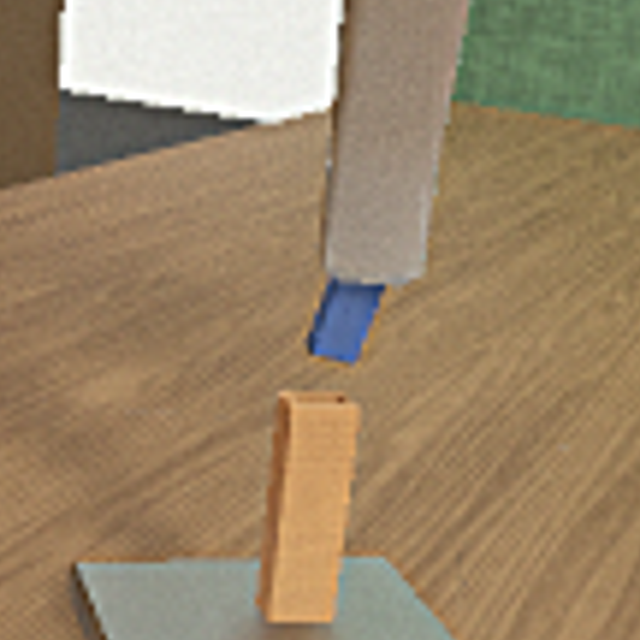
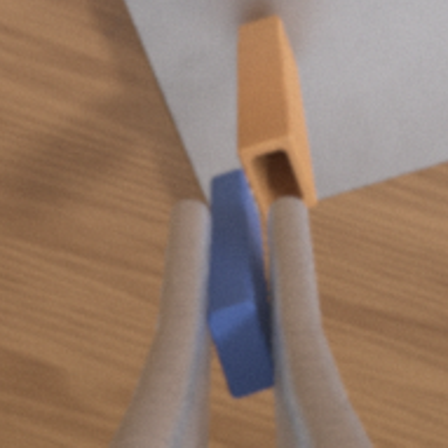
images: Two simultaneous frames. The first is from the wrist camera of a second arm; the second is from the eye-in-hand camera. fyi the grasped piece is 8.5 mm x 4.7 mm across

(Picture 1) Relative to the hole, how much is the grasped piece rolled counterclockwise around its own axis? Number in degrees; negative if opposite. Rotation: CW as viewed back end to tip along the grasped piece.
-2
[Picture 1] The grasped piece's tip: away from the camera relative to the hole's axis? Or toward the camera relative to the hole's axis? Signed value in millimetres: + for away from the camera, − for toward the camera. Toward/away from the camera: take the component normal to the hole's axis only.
+5.9
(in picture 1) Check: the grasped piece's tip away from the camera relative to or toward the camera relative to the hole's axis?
Away
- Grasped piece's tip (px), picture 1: (329, 354)
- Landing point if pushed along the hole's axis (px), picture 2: (235, 173)
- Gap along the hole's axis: 6.1 mm
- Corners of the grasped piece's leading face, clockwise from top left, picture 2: (208, 177), (242, 166), (261, 226), (228, 237)
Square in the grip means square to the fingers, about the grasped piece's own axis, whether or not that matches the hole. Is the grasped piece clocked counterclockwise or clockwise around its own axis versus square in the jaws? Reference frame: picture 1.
Counterclockwise
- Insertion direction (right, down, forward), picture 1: [-0.09, 0.94, 0.33]
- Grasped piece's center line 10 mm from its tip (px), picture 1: (350, 300)
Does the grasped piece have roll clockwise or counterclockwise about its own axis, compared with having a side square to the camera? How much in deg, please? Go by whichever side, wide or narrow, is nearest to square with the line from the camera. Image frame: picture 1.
Can't tell exactly from this view: somewhere between 3° clockwise and 52° counterclockwise. I'd look again from closer, or from another side.
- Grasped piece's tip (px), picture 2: (235, 202)
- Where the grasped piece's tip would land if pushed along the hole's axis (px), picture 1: (325, 388)
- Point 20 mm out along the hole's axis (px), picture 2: (285, 288)
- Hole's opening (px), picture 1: (319, 399)
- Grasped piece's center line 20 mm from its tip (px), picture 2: (239, 283)
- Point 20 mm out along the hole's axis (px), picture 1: (332, 282)
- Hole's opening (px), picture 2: (277, 179)
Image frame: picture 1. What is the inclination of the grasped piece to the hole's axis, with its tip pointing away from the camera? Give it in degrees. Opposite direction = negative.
+1
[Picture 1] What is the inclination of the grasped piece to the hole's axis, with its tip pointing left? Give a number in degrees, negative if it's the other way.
+14
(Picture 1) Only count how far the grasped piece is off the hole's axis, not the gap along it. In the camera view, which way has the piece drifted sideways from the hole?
To the right
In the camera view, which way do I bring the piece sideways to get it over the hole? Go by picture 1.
To the left
